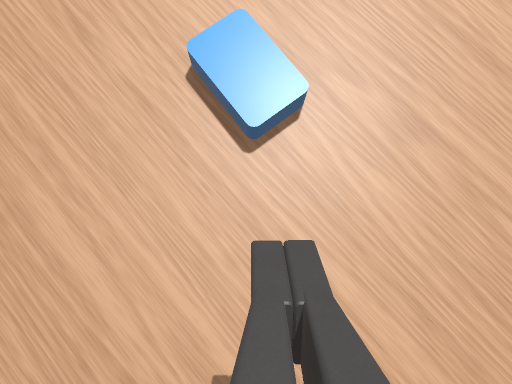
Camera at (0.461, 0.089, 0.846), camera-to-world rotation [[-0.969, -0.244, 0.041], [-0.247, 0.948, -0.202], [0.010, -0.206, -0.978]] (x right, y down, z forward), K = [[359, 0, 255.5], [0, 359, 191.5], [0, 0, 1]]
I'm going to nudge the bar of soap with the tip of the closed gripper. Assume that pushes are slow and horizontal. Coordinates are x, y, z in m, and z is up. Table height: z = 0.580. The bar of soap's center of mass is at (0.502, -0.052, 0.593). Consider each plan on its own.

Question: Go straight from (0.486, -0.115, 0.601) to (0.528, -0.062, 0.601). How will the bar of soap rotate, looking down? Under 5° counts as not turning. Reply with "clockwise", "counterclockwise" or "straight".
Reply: counterclockwise

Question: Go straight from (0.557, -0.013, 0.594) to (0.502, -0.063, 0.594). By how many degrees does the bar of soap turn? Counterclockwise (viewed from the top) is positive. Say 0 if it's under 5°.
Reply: -35

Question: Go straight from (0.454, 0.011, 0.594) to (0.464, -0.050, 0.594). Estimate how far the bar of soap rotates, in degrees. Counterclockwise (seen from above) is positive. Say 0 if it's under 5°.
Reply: 23

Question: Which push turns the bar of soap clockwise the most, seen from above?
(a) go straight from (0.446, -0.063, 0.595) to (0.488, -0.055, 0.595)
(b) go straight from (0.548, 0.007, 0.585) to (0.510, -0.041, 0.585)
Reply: (a)

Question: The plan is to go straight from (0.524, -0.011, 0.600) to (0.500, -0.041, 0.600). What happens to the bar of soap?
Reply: It slides, and turns counterclockwise by about 20° (seen from above).
